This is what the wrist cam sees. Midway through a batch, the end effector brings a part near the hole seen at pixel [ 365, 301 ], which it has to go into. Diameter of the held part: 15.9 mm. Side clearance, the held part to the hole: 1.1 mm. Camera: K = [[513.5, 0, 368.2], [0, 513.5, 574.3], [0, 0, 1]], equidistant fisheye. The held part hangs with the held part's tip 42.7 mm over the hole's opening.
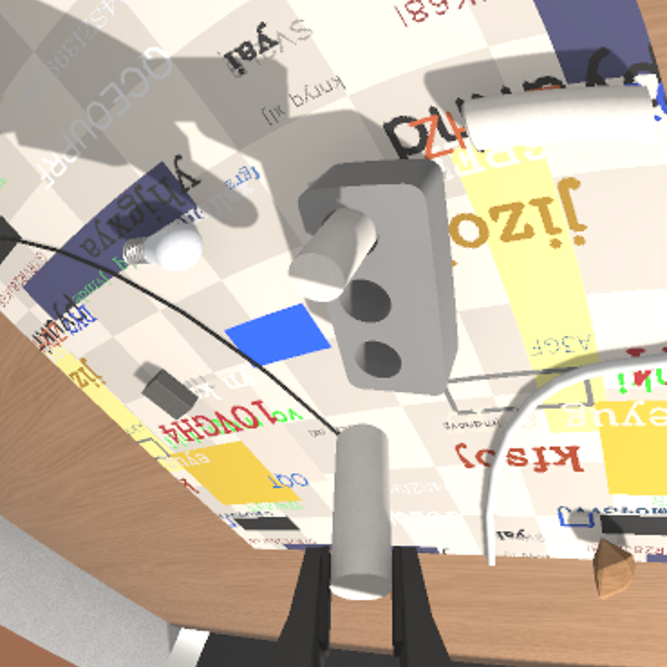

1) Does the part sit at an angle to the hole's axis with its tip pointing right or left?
left

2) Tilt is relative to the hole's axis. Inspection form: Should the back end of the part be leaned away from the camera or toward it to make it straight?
The back end should be leaned 8.2° away from the camera.

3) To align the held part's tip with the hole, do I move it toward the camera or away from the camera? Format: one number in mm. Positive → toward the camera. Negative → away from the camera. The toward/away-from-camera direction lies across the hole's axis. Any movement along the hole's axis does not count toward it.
15

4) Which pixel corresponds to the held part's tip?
(362, 440)

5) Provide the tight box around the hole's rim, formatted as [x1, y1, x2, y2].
[339, 279, 391, 322]

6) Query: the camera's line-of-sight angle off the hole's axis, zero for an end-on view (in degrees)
38.9°

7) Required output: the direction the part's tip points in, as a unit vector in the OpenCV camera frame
[0.00, -0.89, 0.45]

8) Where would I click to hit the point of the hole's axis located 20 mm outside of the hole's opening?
(345, 336)

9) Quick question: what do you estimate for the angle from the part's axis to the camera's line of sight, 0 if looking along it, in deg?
48.1°

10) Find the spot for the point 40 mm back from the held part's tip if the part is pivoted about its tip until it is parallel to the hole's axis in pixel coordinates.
(317, 551)

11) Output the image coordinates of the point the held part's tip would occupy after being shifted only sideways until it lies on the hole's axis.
(319, 385)

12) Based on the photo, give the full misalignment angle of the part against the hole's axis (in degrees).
17.3°

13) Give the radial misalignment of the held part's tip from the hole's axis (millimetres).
24 mm
